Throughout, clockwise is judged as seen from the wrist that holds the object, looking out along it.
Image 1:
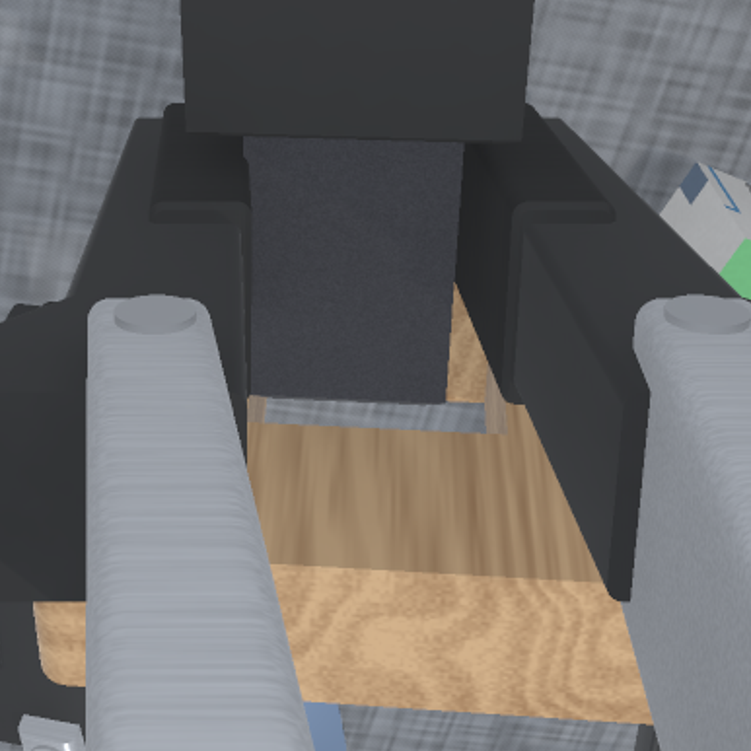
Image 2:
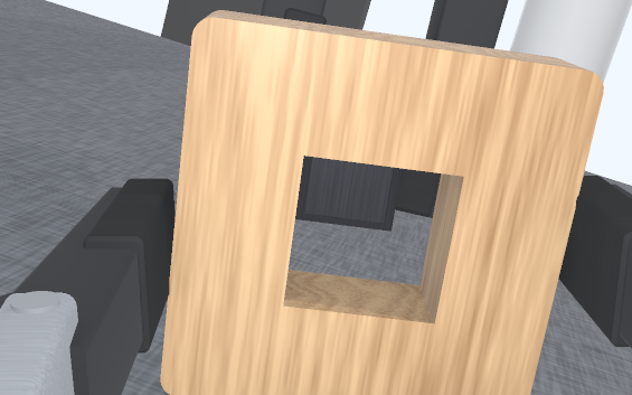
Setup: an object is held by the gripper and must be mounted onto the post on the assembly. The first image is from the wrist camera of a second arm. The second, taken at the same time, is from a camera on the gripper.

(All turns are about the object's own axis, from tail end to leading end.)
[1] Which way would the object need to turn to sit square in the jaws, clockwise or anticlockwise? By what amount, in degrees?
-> anticlockwise, 8°

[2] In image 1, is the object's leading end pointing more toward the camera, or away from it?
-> toward
